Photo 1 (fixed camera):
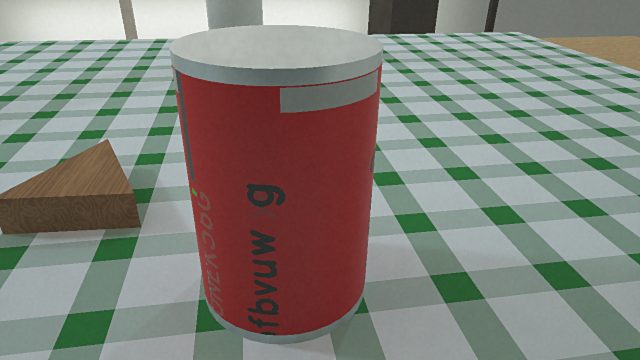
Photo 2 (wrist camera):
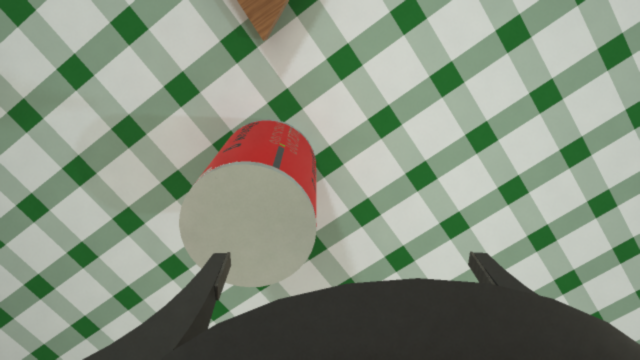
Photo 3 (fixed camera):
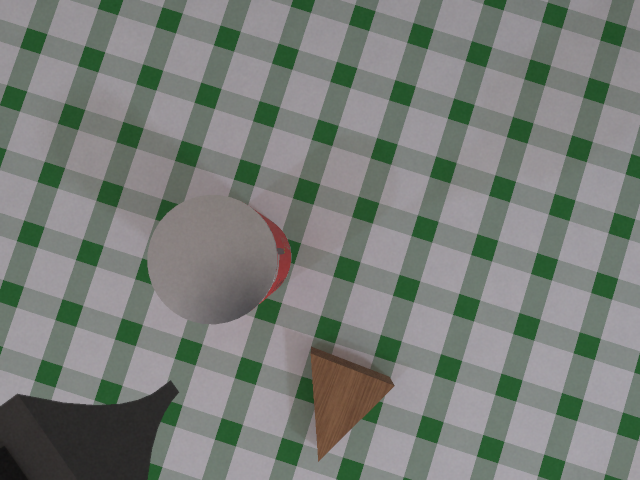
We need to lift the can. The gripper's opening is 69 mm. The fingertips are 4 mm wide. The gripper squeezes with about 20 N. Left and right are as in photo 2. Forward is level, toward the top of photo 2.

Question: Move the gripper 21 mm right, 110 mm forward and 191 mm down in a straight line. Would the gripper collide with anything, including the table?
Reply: Yes
